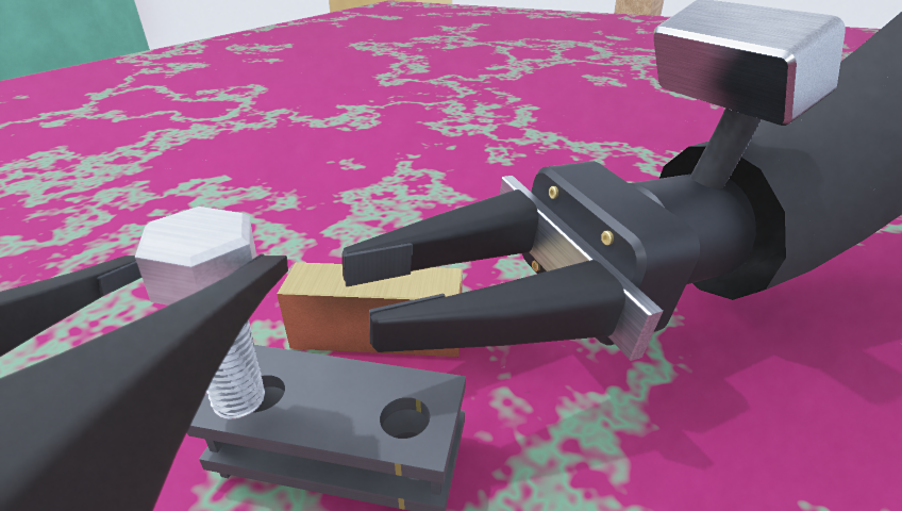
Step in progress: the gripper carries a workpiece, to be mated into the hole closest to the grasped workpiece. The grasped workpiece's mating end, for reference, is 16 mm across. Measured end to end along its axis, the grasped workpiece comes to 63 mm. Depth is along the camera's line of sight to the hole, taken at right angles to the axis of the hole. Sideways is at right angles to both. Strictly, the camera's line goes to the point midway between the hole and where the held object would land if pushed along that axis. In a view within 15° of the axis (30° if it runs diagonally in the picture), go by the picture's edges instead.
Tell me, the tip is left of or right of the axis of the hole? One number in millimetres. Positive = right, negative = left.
-6.7

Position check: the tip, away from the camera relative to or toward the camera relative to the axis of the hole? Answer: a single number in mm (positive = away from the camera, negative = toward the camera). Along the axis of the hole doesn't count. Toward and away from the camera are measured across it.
-7.7

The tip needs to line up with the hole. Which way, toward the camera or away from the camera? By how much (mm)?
7.7 mm away

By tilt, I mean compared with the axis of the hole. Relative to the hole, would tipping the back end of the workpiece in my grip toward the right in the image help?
No

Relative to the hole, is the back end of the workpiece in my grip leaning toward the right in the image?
Yes

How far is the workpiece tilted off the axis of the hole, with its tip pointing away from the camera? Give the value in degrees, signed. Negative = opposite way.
2

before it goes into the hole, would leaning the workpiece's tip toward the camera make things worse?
no

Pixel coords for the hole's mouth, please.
(260, 393)

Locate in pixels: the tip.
(239, 400)

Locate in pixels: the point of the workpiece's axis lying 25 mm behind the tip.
(224, 341)

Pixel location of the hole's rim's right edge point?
(284, 383)

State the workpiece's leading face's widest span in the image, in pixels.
50

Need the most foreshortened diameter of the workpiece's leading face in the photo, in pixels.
33

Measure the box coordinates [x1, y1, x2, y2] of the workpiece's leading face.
[214, 382, 262, 418]

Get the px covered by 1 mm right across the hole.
3.2

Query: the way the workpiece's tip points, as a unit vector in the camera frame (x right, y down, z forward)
[-0.06, 0.84, 0.55]

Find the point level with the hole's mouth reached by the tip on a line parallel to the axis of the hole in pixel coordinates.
(244, 416)
